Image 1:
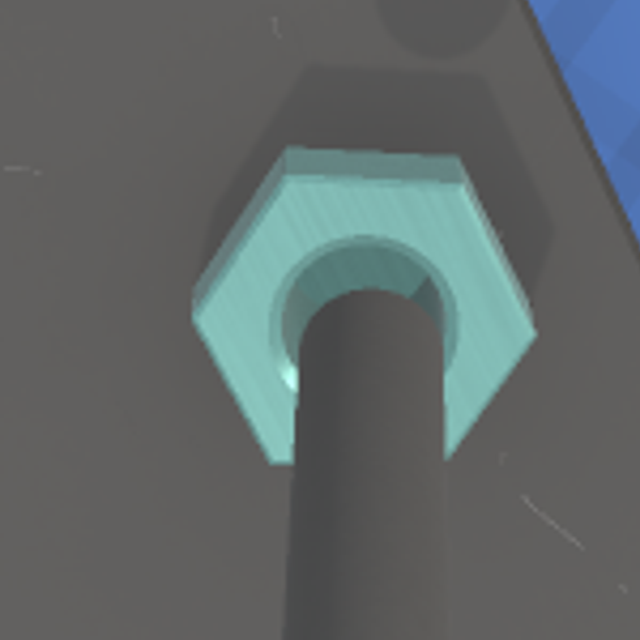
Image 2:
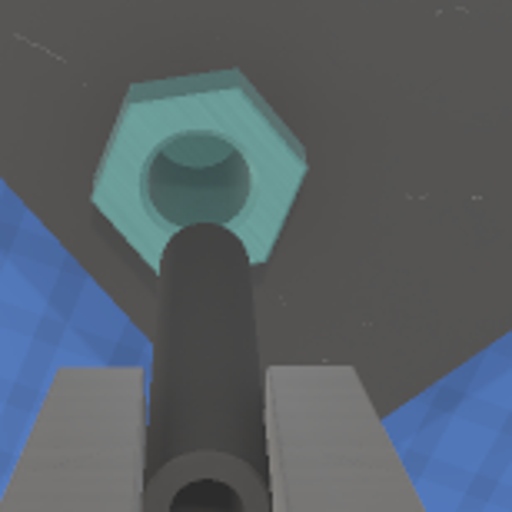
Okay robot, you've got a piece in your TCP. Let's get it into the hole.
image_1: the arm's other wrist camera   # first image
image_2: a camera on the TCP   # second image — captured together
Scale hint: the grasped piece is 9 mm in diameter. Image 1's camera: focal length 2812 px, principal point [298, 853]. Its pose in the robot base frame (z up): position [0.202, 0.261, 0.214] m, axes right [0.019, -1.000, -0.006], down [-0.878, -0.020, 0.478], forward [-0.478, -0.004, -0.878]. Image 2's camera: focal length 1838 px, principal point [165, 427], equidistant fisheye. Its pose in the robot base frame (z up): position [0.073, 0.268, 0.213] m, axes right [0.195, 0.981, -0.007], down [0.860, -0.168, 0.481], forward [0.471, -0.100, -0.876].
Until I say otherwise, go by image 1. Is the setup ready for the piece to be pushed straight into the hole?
Not yet. Tilt the piece's tail end 8.4 deg nearer to the camera, pivoting on its leading end. Move the piece 0.3 cm further from the camera. Then guide it straight in.
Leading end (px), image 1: [370, 354]
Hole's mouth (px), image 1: [363, 329]
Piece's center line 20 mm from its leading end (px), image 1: [368, 518]
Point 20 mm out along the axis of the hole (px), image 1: [368, 432]
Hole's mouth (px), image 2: [199, 185]
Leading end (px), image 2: [204, 266]
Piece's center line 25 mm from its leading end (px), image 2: [205, 341]
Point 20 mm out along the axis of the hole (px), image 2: [201, 260]
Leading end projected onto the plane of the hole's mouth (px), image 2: [203, 212]
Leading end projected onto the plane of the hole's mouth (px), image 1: [367, 285]
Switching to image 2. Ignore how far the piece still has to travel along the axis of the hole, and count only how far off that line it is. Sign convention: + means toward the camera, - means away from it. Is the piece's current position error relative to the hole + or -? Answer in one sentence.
The error is -.
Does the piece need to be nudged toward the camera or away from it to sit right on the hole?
Toward it
